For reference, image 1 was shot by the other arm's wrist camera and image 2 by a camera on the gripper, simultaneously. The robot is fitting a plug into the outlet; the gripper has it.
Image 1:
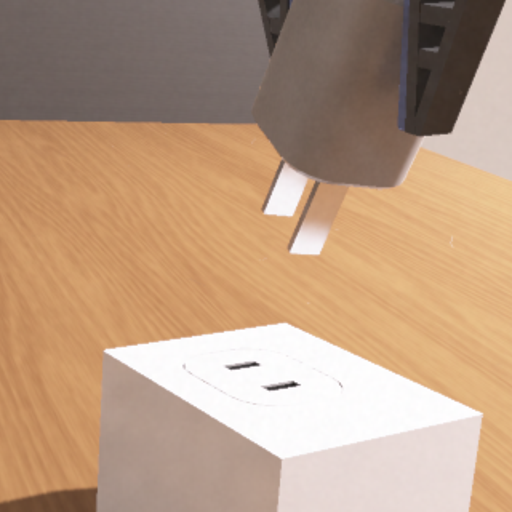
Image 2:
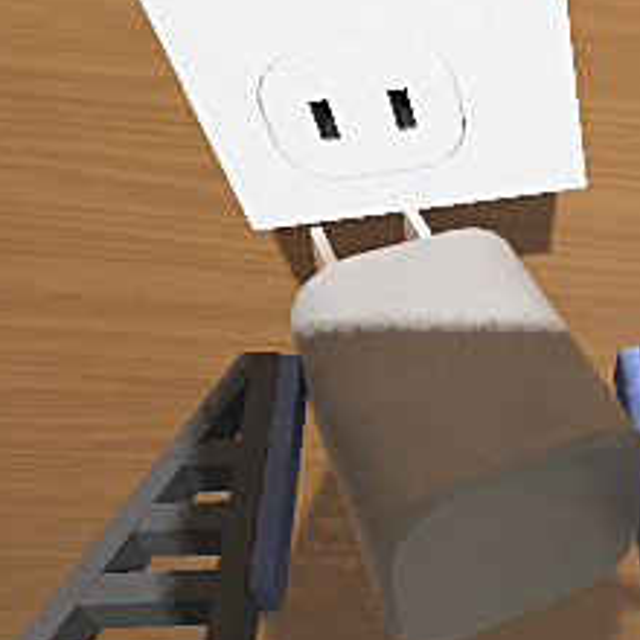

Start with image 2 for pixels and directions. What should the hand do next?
Tilt the plug's rear end 20° to the left and 11° further from the camera, pivoting on its tip. Roll it 10° anticlockwise, as seen from its rear end. Move the plug 2 mm to the left and 2 mm further from the camera. Then slide it straight in.
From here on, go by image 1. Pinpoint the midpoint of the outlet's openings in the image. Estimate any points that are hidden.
(261, 375)
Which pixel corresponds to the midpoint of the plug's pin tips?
(288, 233)
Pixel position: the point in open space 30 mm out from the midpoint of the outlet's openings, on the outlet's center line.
(273, 227)
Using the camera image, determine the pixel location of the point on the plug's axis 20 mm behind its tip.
(327, 142)
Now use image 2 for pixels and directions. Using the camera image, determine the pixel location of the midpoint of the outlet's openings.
(363, 115)
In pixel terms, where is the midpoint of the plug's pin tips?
(364, 233)
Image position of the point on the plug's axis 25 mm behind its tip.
(425, 354)
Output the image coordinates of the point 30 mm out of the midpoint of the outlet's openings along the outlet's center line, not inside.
(345, 247)
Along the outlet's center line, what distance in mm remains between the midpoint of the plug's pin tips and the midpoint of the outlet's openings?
29 mm
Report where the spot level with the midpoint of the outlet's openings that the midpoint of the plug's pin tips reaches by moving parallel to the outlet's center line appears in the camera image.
(379, 105)
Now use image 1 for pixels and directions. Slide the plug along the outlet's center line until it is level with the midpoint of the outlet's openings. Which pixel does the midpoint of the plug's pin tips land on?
(276, 379)
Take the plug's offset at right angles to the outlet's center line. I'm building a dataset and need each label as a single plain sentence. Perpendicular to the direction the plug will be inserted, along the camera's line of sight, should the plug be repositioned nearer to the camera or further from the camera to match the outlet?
It should be repositioned further from the camera.
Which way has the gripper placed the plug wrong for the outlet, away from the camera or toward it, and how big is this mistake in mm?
Toward the camera, 1 mm.
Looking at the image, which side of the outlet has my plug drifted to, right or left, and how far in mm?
Right, 3 mm
